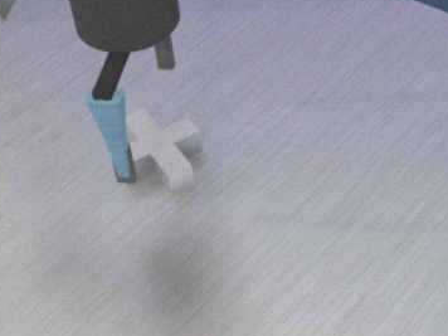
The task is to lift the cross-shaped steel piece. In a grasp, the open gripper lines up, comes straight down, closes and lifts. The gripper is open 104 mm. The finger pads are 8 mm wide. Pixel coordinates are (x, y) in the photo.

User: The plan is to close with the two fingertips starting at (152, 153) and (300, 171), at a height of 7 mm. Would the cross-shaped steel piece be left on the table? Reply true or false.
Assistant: true
